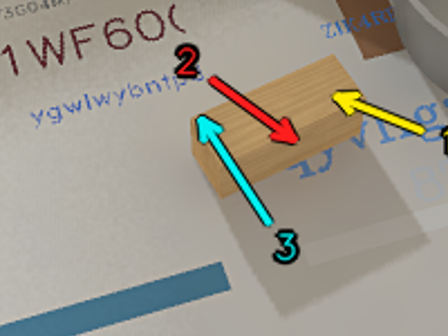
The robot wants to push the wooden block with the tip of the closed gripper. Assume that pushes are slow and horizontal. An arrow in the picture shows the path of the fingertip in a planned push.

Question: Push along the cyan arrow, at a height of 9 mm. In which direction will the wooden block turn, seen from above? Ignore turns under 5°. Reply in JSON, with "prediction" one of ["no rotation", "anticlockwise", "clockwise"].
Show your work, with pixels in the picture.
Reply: The push goes from (268, 222) to (201, 119).
In the picture, it goes mostly up.
The center of mass is at (277, 126). Projected to the push's height, it's at (277, 131).
The push's line passes left of the center of mass.
Pushing up, left of the center of mass, turns it clockwise.
Answer: {"prediction": "clockwise"}
